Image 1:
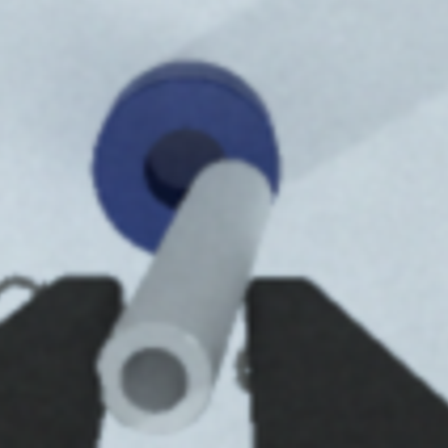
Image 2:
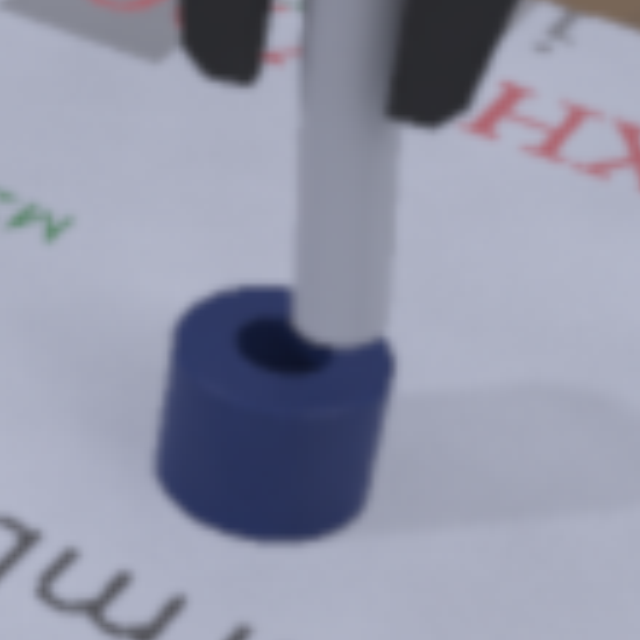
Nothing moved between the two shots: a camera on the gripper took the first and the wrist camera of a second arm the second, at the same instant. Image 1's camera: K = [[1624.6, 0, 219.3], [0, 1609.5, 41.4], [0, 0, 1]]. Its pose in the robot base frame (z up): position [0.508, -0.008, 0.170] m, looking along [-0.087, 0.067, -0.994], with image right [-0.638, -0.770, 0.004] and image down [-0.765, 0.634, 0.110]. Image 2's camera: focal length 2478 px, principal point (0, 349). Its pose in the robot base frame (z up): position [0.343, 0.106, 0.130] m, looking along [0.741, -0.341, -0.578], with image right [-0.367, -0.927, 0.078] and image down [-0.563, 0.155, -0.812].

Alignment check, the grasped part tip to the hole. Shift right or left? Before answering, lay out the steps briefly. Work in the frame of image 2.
Tip at (341, 317), hole at (284, 345)
Gap along the axis ≈ 5.3 mm
Pushed straight in, it lands at (331, 370)
Its miss has a component of 50.6 px right
Scale that way ≈ 12.25 px/mm
Offset = 50.6 / 12.25 = 4.1 mm
Final answer: Left
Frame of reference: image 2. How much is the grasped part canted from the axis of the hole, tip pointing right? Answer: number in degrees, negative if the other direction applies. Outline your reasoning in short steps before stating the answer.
Tip at (341, 317)
20 mm back along its center line: (350, 101)
If it were straight, that would be at (382, 101)
The difference has a component of 31.5 px left
At about 13.29 px/mm, that's 31.5 / 13.29 = 2.4 mm
Its rear end leans asin(2.4 / 20) = 7° that way, so its tip points right
Final answer: 7
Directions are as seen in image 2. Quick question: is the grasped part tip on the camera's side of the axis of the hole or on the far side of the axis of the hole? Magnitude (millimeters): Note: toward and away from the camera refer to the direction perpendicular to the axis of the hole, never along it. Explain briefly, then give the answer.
Tip at (341, 317), hole at (284, 345)
Gap along the axis ≈ 5.3 mm
Pushed straight in, it lands at (331, 370)
Its miss has a component of 16.6 px towards the camera
Scale that way ≈ 6.9 px/mm
Offset = 16.6 / 6.9 = 2.4 mm
Final answer: Camera's side, 2.4 mm
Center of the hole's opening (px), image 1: (186, 170)
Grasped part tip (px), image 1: (231, 200)
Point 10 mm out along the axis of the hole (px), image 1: (184, 190)
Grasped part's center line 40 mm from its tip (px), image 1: (172, 337)
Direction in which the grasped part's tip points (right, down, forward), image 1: [0.11, -0.15, 0.98]
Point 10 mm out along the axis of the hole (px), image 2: (302, 244)
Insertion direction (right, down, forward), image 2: [-0.08, 0.81, 0.58]
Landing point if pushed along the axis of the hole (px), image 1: (230, 189)
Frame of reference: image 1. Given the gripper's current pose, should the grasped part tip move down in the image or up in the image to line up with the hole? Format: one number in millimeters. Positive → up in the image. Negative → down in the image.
1.9
